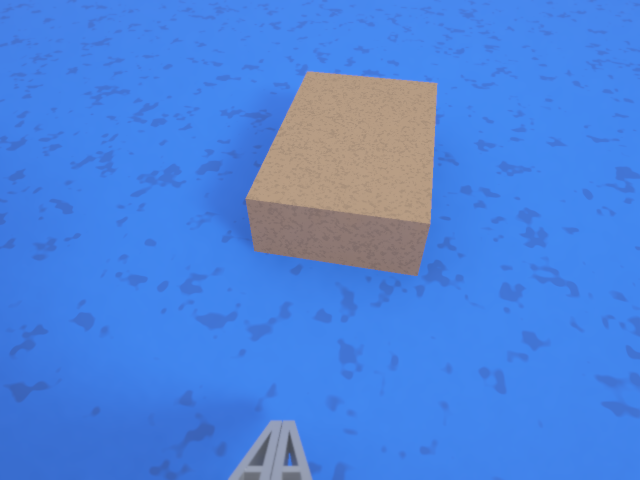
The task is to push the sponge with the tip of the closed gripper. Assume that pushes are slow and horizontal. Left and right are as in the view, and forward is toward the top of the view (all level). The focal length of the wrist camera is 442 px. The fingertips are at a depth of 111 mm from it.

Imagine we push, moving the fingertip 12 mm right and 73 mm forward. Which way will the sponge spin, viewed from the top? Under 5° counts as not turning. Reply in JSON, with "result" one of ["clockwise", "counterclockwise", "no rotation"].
{"result": "no rotation"}
